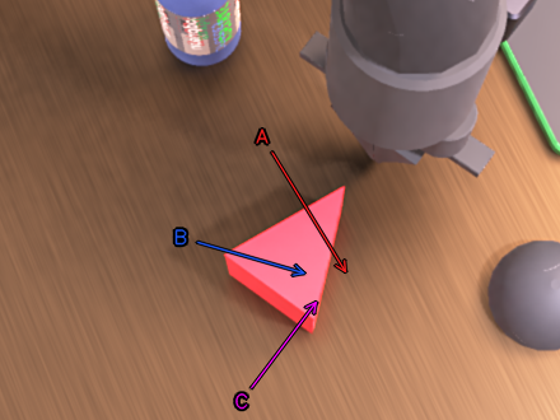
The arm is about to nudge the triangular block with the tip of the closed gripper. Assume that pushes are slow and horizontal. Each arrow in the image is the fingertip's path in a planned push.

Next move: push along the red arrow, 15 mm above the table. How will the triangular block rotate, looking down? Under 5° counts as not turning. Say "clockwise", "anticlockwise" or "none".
clockwise
